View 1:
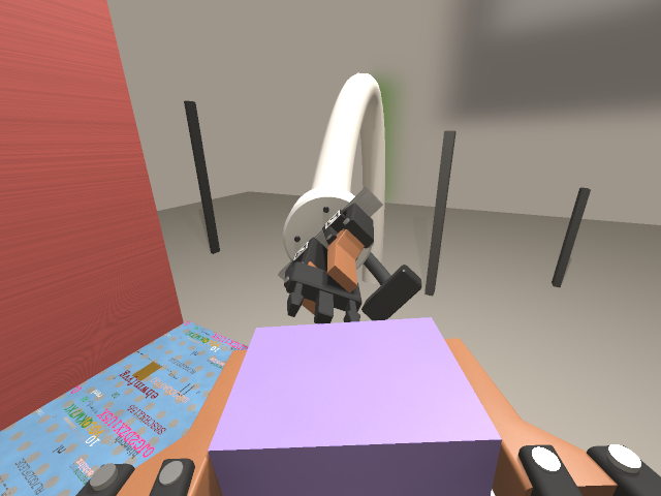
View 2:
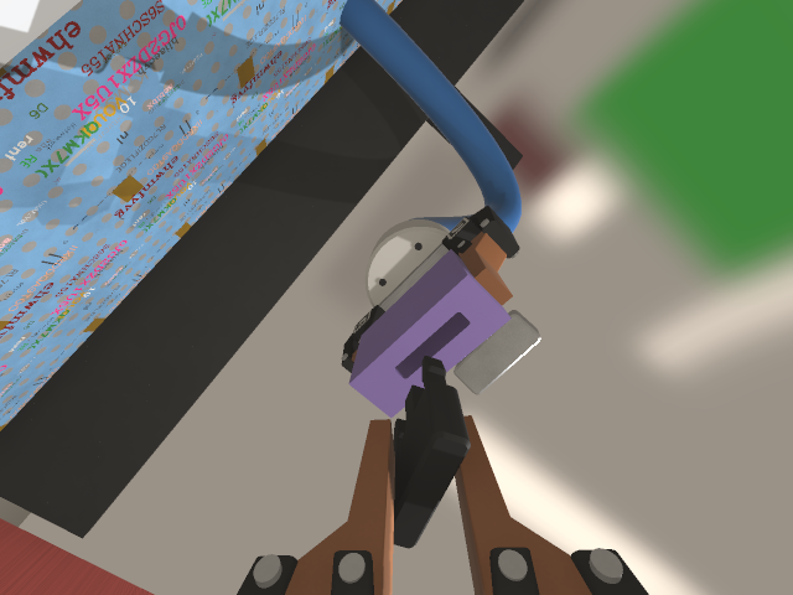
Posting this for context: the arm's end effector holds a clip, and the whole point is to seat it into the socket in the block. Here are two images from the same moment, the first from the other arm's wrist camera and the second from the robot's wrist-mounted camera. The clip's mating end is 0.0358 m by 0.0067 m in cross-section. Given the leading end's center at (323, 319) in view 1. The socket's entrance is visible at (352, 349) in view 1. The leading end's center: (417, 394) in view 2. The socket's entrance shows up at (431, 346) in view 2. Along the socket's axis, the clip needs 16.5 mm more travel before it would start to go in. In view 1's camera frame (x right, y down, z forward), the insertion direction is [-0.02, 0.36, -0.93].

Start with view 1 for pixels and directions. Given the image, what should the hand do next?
Turn the clip 25° clockwise, as seen from its rear end. Shift the clip 11.8 mm right and 2.7 mm away from the camera. Then guide it straight in.

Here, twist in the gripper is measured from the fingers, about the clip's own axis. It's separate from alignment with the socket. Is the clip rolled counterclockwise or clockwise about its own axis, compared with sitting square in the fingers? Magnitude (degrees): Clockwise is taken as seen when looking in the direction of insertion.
clockwise, 24°
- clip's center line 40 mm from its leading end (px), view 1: (324, 279)
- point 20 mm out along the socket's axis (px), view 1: (349, 319)
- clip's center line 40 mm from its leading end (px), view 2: (423, 490)
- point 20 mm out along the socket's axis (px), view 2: (435, 374)
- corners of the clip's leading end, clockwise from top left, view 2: (424, 354), (442, 360), (410, 430), (394, 425)
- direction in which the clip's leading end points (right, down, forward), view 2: [0.04, -0.35, 0.94]
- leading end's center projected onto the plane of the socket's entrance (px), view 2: (415, 369)
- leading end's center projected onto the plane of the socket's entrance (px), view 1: (322, 344)
